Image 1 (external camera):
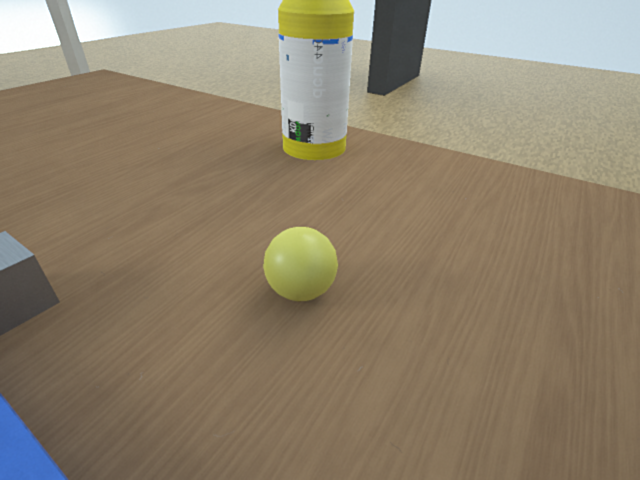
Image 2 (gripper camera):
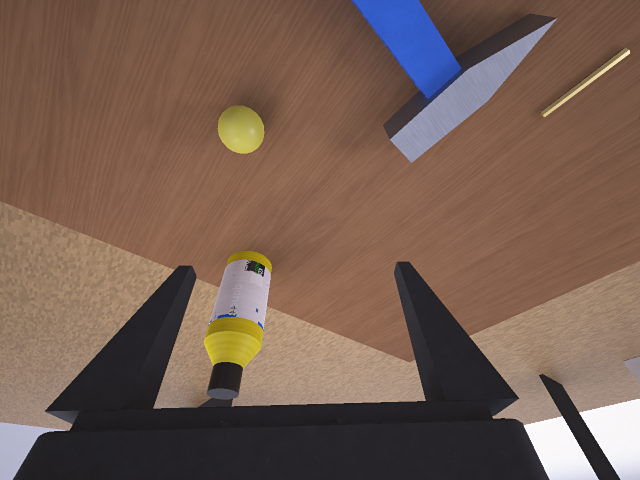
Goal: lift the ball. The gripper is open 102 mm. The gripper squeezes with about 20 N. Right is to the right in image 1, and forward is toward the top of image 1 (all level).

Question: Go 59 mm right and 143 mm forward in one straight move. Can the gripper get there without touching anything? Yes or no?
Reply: Yes
